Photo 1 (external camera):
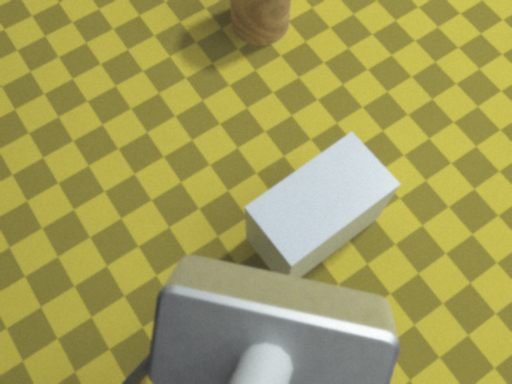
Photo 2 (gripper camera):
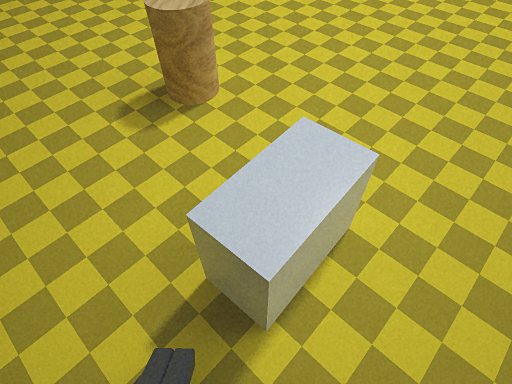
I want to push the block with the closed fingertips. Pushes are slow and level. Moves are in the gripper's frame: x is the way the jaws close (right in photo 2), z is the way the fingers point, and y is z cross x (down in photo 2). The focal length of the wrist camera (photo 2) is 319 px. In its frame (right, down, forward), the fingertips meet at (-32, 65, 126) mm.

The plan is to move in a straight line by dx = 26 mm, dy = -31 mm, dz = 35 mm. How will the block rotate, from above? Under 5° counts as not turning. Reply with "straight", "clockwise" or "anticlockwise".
clockwise
